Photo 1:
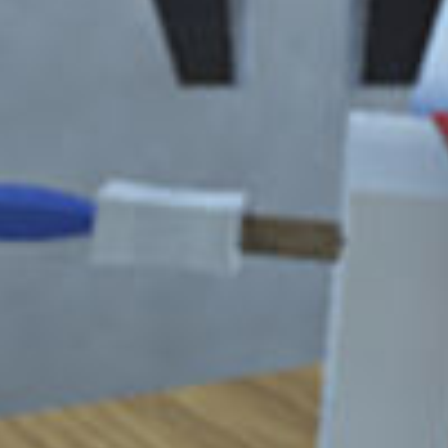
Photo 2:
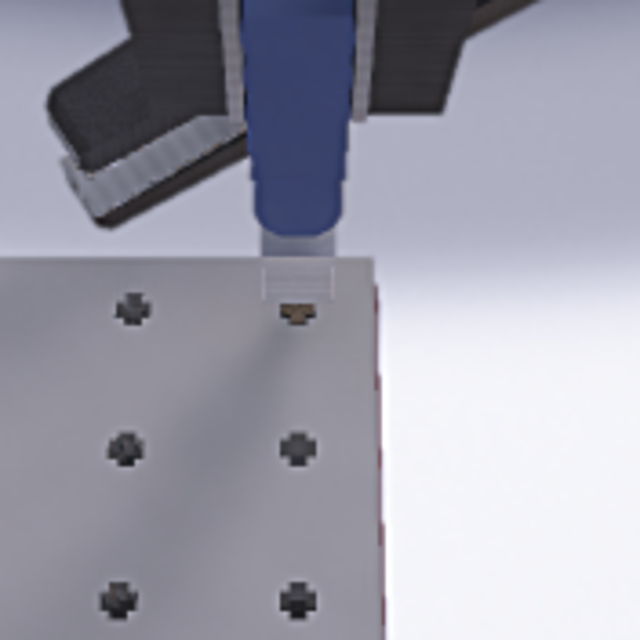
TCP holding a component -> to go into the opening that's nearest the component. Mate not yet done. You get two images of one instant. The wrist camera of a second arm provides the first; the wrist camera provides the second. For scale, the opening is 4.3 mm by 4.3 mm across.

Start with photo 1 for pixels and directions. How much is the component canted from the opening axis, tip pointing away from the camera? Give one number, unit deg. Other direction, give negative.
0.4
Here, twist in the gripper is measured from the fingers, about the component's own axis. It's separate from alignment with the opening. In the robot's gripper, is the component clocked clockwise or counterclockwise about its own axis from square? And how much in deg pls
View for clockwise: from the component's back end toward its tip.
Hard to tell from this view: somewhere between 21.0° clockwise and 7.0° counterclockwise. A closer look or another angle would help.
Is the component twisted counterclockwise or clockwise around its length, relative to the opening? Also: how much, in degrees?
Can't tell exactly from this view: somewhere between 11.0° clockwise and 17.0° counterclockwise. A closer look or another angle would help.
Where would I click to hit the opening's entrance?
(343, 242)
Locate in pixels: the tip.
(342, 242)
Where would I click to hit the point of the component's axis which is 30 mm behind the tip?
(48, 215)
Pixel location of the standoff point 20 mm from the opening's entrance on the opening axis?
(147, 223)
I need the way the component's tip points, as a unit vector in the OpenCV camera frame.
[1.00, 0.09, -0.02]
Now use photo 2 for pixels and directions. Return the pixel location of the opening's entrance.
(298, 309)
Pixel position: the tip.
(298, 309)
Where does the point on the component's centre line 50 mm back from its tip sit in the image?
(298, 119)
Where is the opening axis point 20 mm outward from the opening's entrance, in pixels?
(296, 245)
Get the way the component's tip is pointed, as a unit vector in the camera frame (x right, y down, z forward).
[0.00, 0.43, 0.90]
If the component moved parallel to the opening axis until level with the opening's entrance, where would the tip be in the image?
(298, 309)
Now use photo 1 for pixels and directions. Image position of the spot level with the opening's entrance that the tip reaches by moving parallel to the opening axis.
(343, 242)
